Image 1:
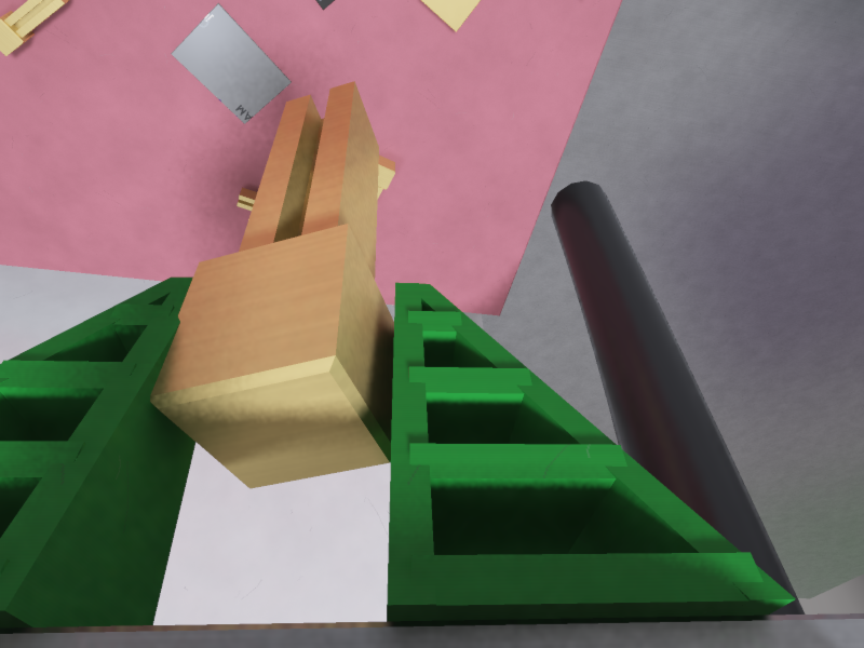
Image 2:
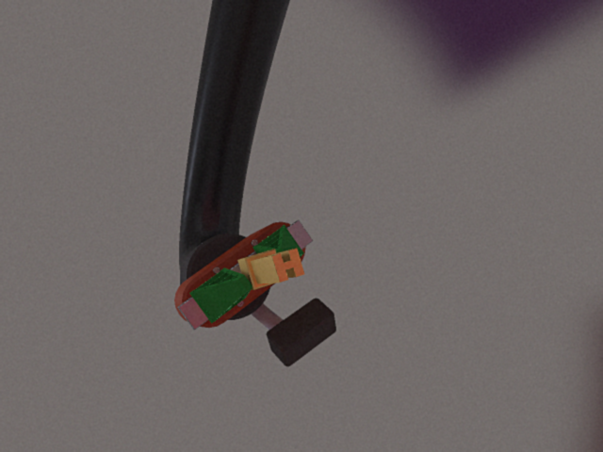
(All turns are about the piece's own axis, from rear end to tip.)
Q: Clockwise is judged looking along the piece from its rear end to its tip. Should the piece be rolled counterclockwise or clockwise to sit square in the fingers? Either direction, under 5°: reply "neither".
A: clockwise
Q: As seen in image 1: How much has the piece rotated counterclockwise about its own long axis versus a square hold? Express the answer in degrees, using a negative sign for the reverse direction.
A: 19
